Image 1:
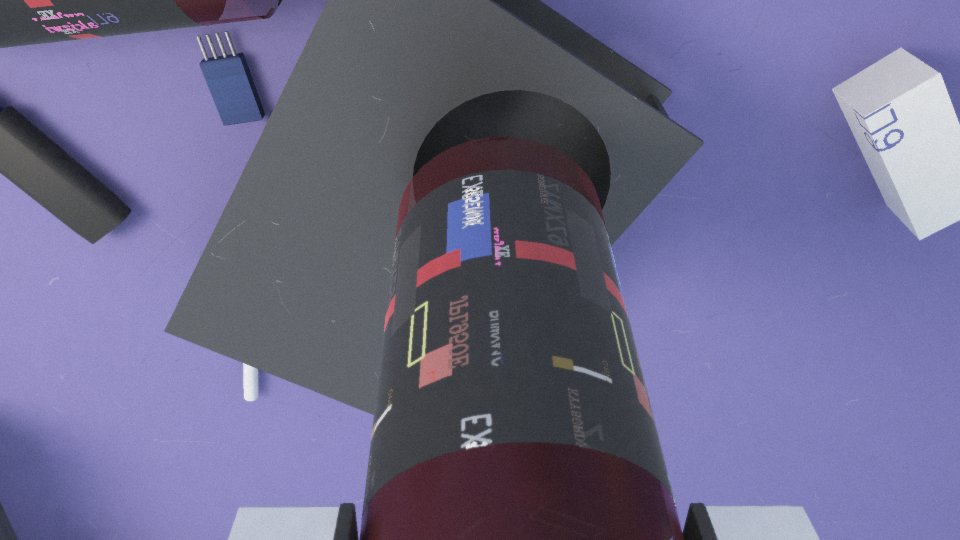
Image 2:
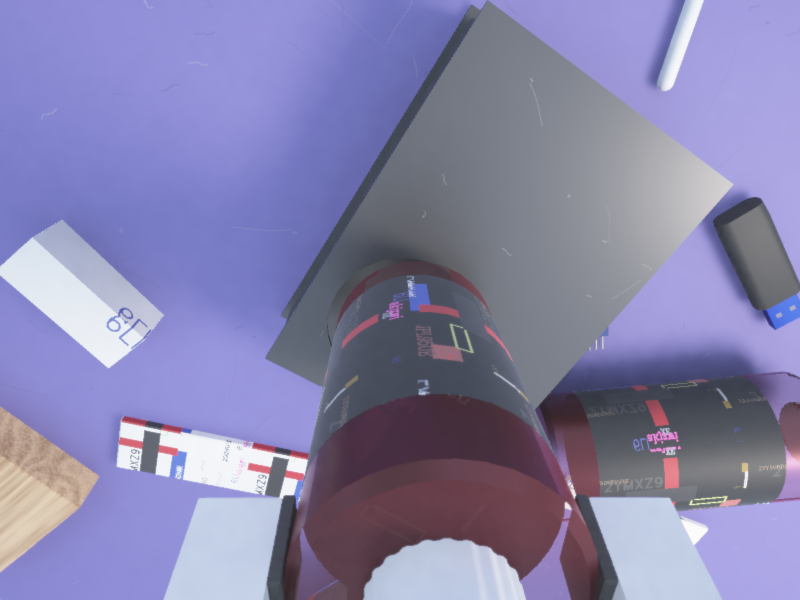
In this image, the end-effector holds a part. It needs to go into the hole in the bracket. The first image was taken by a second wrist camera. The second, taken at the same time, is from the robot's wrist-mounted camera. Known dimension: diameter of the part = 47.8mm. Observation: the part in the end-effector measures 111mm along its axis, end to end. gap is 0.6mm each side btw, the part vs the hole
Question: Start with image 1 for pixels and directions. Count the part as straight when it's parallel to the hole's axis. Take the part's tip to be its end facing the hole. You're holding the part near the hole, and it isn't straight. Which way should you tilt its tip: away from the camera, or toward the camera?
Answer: away
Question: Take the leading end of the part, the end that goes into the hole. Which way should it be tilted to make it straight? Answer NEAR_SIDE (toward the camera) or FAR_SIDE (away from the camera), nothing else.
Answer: FAR_SIDE
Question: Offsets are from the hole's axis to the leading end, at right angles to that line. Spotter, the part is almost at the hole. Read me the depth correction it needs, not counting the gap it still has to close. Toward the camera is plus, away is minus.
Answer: +3 mm
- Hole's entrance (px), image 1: (511, 184)
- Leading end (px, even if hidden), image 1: (498, 220)
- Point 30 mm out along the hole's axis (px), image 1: (519, 254)
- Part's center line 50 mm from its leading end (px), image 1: (509, 384)
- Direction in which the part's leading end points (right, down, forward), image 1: [-0.02, -0.66, 0.75]
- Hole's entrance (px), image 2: (402, 328)
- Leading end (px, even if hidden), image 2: (414, 333)
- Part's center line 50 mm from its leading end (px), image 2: (423, 422)
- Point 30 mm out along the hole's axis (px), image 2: (404, 378)
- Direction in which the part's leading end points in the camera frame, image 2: [-0.02, -0.35, 0.94]
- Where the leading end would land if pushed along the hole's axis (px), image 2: (412, 318)
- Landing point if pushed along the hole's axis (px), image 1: (497, 197)
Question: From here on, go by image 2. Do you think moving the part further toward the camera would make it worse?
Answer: Yes
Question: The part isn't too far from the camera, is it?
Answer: No, it isn't.
